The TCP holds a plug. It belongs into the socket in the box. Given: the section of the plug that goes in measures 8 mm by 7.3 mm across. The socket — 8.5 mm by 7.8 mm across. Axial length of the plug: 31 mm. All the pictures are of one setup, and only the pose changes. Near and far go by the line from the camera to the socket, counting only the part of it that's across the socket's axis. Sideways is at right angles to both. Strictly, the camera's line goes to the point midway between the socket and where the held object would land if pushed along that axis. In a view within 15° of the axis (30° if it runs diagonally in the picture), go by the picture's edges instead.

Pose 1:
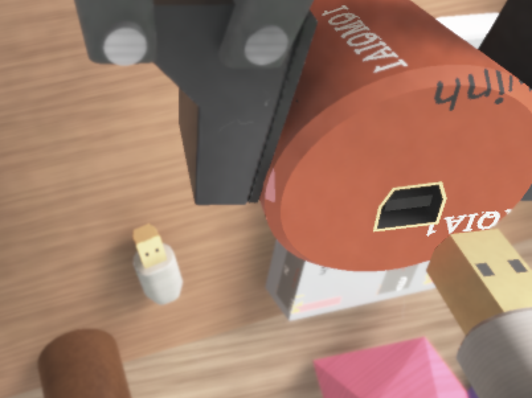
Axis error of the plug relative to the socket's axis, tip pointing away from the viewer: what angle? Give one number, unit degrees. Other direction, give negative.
-3
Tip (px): (464, 248)
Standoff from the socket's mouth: 9 mm

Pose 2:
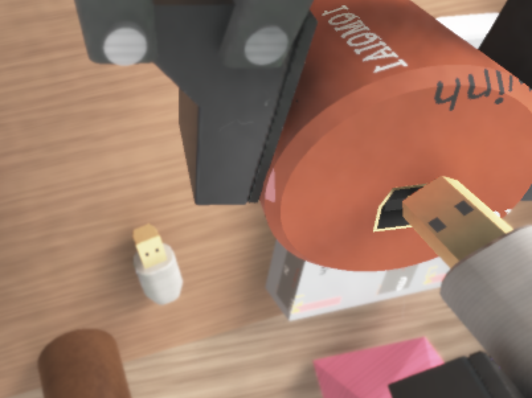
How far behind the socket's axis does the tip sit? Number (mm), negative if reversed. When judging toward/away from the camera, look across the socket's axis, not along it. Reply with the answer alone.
-3
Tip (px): (430, 200)
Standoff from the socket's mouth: 3 mm

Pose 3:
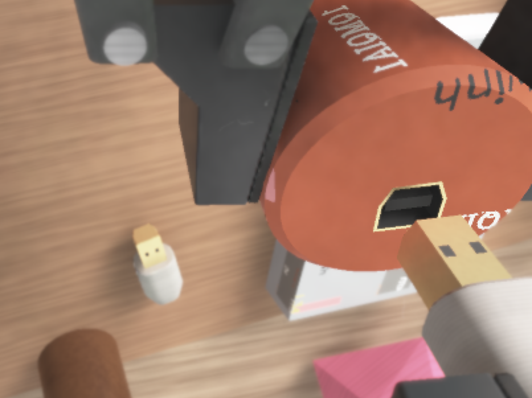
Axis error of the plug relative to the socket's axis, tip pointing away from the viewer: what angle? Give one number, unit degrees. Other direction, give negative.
0
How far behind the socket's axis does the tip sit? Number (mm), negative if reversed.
0
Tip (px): (431, 235)
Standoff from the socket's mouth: 6 mm

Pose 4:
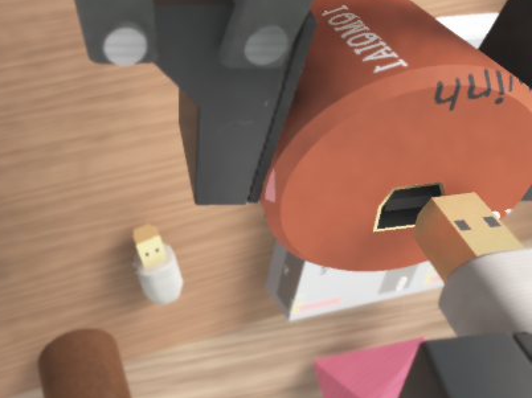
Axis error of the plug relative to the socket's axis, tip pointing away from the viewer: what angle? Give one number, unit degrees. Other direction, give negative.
0
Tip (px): (445, 212)
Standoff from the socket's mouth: 2 mm

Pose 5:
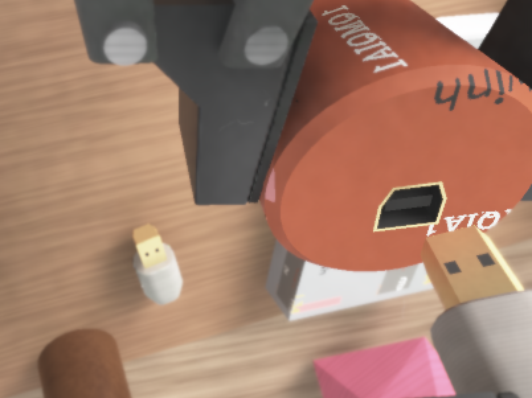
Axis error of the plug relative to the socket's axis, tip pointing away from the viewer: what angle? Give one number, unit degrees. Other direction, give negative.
6
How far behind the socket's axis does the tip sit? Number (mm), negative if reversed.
2
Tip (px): (453, 248)
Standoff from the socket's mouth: 8 mm

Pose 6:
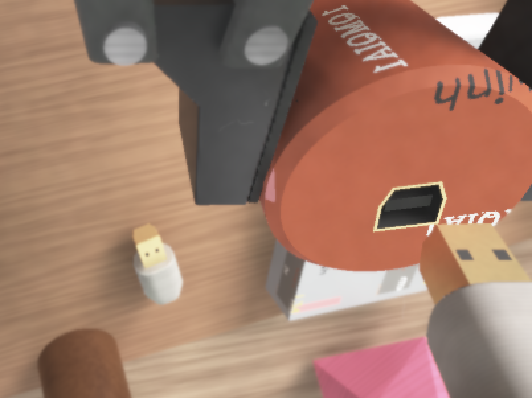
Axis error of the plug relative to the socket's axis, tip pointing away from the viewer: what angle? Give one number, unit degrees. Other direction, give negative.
12
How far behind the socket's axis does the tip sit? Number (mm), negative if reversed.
-3
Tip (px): (457, 245)
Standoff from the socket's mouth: 11 mm

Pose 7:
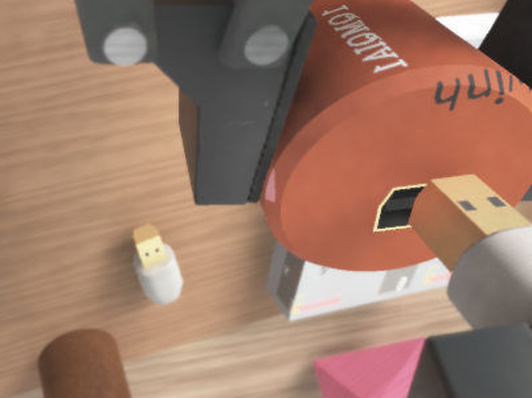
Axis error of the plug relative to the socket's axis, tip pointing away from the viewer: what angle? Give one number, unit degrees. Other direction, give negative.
0
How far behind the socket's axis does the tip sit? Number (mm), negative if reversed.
-3
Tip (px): (443, 197)
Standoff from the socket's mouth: 3 mm
